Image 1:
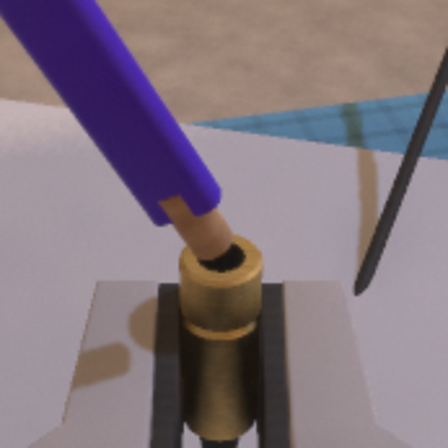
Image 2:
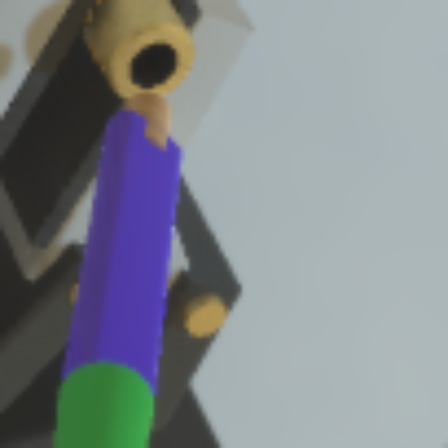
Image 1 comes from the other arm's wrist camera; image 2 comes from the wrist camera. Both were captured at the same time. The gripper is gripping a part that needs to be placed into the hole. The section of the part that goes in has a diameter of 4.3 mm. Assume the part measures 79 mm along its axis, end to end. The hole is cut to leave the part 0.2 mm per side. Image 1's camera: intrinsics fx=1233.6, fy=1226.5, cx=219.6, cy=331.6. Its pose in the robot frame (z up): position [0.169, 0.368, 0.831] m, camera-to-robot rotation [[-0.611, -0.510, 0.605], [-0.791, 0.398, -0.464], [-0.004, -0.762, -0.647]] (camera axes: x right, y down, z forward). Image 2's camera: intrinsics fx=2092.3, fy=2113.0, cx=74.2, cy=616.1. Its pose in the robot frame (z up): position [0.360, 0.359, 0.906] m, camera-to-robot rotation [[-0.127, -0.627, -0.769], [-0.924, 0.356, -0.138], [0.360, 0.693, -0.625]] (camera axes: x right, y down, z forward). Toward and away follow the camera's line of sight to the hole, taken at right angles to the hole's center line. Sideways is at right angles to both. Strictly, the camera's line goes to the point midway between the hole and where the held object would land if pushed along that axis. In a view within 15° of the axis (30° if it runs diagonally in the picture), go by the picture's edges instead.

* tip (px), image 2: (147, 113)
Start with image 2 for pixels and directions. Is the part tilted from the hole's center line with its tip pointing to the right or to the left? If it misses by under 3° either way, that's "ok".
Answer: right
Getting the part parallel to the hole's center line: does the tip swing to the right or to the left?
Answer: left
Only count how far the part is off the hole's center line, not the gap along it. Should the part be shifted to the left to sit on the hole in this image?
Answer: No
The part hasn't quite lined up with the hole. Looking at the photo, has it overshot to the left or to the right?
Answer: It has overshot to the left.
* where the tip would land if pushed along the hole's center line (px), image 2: (132, 87)
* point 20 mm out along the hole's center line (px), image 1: (222, 81)
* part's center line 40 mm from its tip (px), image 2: (111, 369)
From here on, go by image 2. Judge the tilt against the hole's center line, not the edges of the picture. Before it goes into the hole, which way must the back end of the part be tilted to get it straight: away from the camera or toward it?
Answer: The back end must be tilted 21.6° away from the camera.
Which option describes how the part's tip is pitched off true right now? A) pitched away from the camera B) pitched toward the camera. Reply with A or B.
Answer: A
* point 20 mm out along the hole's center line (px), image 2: (240, 205)
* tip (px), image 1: (213, 243)
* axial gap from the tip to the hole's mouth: 3.8 mm
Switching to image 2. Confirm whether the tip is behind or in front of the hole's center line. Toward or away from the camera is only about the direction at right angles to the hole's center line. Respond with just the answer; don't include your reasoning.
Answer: behind
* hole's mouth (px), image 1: (221, 256)
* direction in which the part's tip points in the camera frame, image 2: [0.09, -0.65, 0.75]
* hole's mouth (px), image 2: (153, 65)
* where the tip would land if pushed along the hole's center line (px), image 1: (213, 273)
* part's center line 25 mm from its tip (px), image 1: (74, 45)
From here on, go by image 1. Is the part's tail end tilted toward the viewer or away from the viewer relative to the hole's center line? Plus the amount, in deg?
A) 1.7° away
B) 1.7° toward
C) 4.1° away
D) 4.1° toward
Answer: D
